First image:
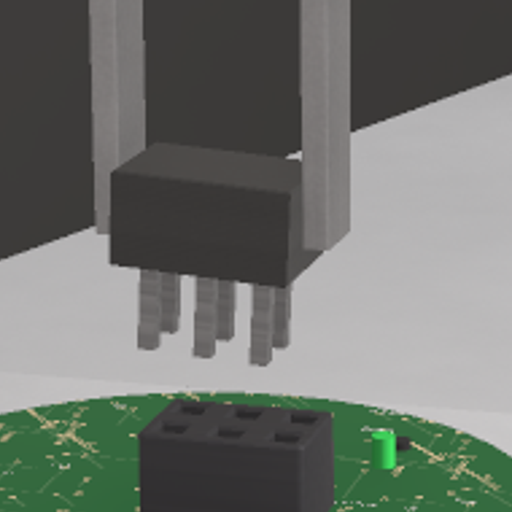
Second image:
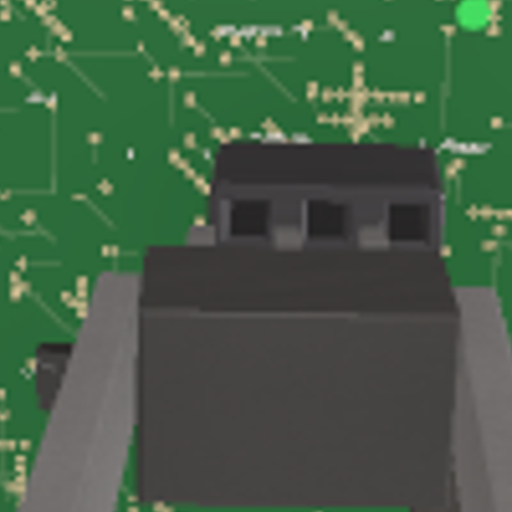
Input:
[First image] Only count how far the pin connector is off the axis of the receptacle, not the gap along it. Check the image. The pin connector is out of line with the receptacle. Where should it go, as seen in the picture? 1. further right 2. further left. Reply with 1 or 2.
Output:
1
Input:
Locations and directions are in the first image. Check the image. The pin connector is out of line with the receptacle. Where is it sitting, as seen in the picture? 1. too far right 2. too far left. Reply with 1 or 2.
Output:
2
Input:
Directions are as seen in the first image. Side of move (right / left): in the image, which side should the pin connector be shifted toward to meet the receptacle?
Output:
Right
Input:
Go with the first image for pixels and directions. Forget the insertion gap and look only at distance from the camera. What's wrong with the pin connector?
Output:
Too far from the camera.
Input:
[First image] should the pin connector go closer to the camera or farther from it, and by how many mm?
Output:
closer to the camera, 3 mm
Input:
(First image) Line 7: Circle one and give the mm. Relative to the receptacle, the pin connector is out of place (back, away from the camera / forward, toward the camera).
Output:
Back, away from the camera, 3 mm
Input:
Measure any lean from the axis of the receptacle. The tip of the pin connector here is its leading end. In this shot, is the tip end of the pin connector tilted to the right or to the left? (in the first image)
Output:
It's tilted to the left.
